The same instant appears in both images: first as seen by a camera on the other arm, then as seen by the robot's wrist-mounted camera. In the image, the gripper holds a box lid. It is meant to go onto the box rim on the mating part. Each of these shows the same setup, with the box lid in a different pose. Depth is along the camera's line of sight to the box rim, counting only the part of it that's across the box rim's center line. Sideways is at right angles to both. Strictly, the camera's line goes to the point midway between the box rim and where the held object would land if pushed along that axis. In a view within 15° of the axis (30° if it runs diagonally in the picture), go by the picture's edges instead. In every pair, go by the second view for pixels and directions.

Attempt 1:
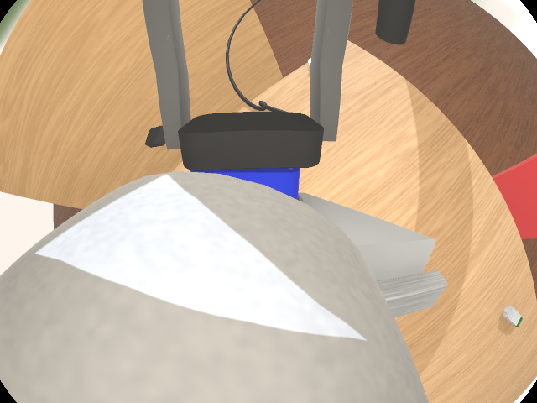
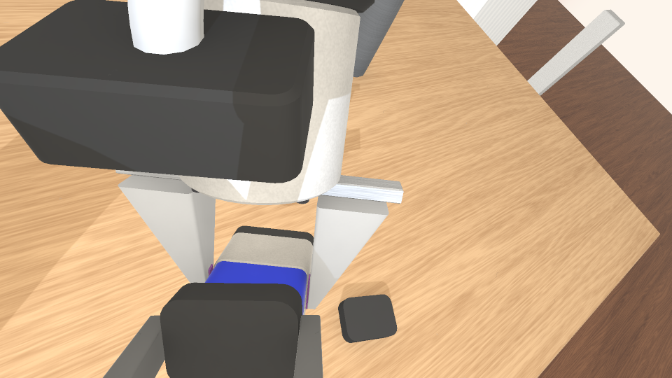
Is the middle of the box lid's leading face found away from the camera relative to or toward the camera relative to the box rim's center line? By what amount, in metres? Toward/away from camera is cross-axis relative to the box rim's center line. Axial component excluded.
Toward, 0.002 m

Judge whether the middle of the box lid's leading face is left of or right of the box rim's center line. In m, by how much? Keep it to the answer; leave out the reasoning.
Left, 0.003 m

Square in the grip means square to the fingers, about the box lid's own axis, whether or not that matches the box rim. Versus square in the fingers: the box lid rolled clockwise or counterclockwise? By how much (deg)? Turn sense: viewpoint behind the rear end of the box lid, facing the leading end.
0°

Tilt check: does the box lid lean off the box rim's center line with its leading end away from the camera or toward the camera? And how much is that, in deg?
Away, 4°
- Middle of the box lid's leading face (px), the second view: (240, 324)
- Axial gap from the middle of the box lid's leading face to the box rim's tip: 0.005 m

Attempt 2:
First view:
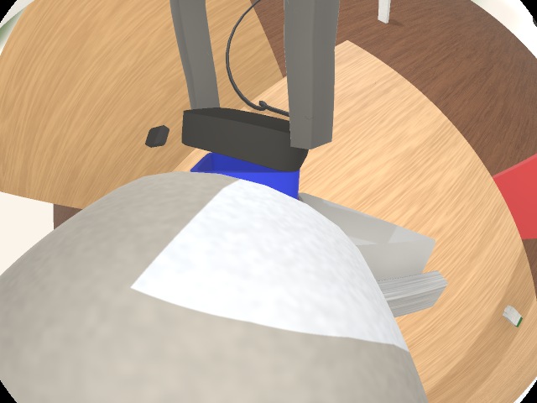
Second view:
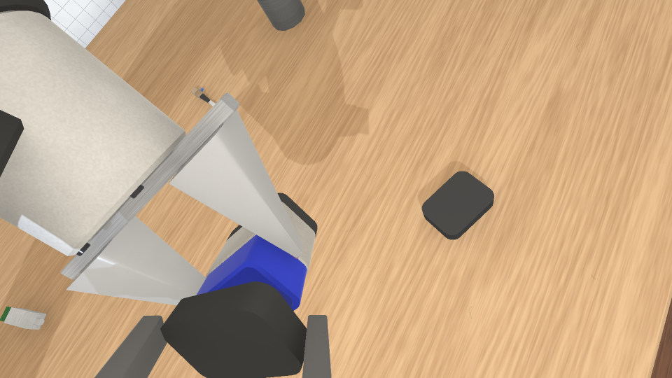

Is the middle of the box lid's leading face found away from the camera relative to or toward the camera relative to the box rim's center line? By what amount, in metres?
Away, 0.001 m

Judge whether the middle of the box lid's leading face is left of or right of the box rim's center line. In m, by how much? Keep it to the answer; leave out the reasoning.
Right, 0.002 m

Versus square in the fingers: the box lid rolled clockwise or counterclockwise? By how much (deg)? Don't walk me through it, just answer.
Counterclockwise, 28°

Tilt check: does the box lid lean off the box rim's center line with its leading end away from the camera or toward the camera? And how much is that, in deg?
Toward, 10°
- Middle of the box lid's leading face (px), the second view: (243, 320)
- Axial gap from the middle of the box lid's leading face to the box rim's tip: 0.005 m

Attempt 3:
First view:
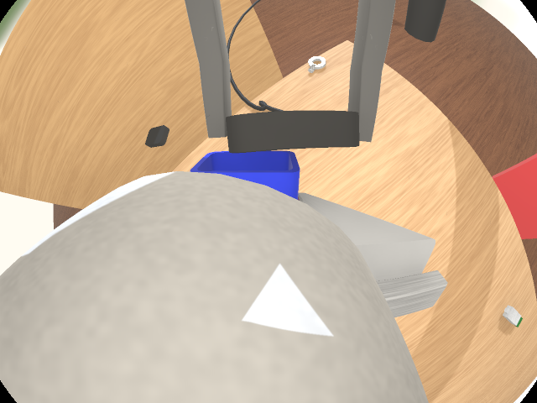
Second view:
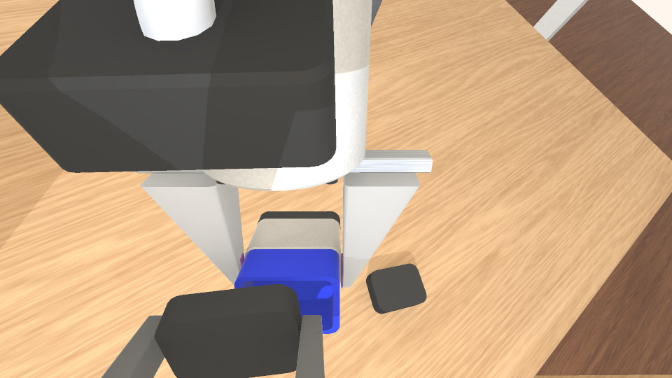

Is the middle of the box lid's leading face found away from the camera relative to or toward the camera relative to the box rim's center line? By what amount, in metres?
Away, 0.006 m

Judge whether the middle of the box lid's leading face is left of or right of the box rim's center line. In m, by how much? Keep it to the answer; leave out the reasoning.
Left, 0.017 m

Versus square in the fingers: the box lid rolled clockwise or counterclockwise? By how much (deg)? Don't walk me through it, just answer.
Counterclockwise, 5°

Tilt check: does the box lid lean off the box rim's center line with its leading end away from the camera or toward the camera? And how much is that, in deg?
Toward, 7°
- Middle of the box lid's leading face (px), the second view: (239, 321)
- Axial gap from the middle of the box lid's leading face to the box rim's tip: 0.006 m

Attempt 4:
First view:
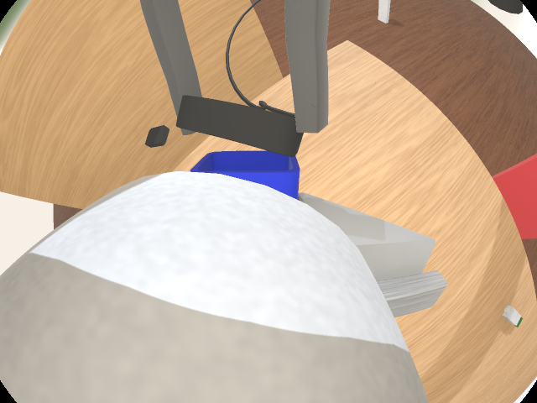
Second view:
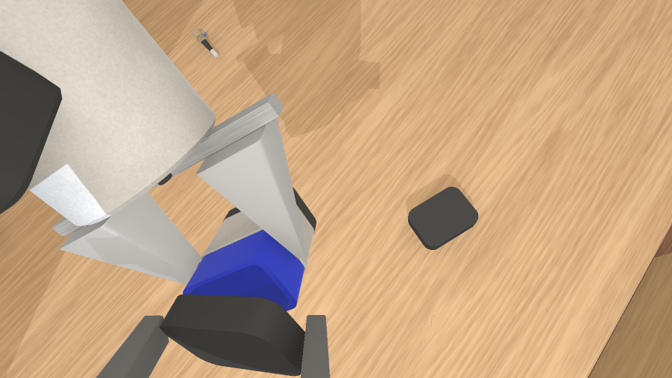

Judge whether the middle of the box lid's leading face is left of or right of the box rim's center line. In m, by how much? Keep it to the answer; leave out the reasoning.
Right, 0.004 m

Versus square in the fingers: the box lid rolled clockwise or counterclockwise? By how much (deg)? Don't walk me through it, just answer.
Counterclockwise, 21°

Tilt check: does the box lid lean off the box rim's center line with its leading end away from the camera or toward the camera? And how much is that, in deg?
Toward, 18°
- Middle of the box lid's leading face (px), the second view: (243, 318)
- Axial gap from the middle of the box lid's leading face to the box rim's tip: 0.008 m

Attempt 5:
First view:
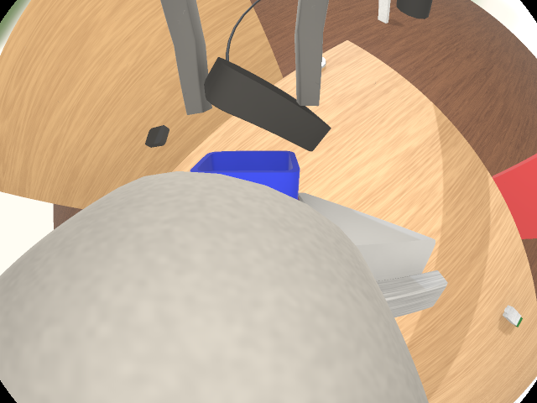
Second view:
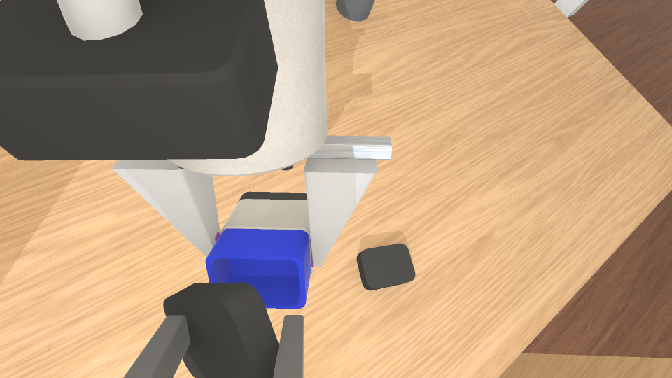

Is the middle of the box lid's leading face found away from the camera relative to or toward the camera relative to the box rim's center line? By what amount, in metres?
Away, 0.006 m

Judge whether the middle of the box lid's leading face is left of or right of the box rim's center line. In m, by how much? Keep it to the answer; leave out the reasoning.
Left, 0.003 m

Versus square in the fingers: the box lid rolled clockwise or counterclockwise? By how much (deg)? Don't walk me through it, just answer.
Counterclockwise, 22°
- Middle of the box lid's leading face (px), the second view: (233, 324)
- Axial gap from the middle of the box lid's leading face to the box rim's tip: 0.018 m
